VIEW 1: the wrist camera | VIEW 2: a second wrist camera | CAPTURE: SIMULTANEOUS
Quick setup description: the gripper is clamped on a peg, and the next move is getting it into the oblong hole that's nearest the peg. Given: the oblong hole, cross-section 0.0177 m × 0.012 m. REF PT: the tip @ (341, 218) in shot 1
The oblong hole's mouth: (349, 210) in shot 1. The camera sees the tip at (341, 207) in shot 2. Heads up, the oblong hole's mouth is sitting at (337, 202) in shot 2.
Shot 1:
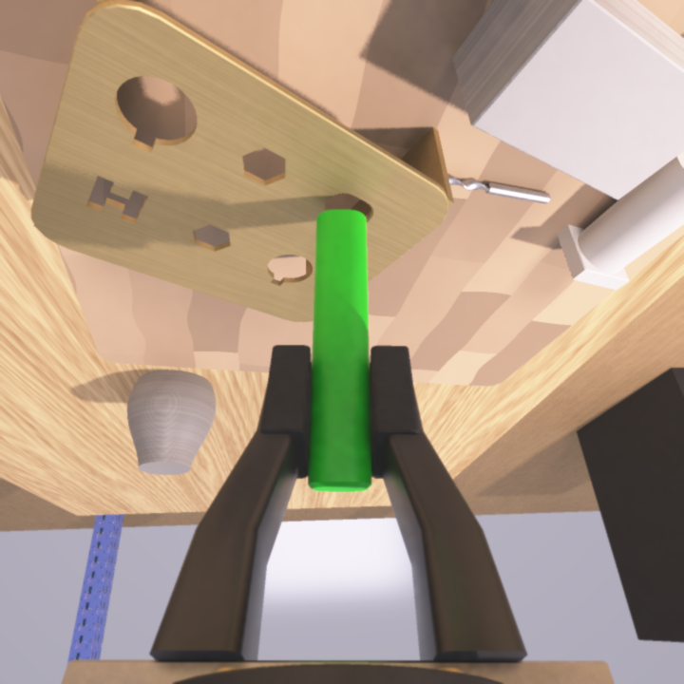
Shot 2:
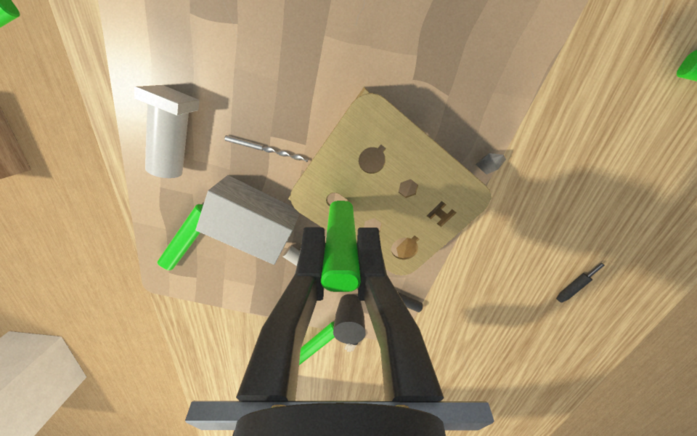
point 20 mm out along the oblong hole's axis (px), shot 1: (352, 253)
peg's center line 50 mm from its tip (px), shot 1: (340, 348)
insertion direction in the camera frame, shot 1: [-0.05, -0.87, 0.50]
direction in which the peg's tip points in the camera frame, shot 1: [0.00, -0.90, 0.43]
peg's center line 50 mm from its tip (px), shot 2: (341, 238)
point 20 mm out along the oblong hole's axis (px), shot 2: (336, 214)
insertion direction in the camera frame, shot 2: [0.05, -0.48, 0.87]
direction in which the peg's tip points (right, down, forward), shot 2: [0.00, -0.41, 0.91]
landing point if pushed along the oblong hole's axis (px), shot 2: (341, 204)
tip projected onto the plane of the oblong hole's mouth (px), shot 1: (340, 207)
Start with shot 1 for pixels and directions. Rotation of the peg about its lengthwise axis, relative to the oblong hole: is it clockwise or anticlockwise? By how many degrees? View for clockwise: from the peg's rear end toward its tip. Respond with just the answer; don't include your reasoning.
anticlockwise, 36.2 degrees
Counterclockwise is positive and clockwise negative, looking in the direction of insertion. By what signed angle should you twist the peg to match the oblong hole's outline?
-36.2°
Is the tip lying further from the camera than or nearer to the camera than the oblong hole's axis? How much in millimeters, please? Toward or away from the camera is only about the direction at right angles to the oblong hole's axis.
nearer, 1.7 mm
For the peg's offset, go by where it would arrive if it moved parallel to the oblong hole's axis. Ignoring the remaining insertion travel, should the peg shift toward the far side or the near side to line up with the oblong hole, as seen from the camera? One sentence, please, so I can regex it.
It should shift toward the far side.
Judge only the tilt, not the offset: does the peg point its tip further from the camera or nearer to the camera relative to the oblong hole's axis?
nearer
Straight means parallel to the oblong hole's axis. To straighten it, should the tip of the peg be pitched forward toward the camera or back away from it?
The tip should be pitched back away from the camera.
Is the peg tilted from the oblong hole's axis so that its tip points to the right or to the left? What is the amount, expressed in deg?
right, 3.1 degrees
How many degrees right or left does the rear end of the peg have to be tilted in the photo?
3.1° right.
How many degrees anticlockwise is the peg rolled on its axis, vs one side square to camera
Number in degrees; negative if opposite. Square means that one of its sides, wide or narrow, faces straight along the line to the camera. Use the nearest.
0.0
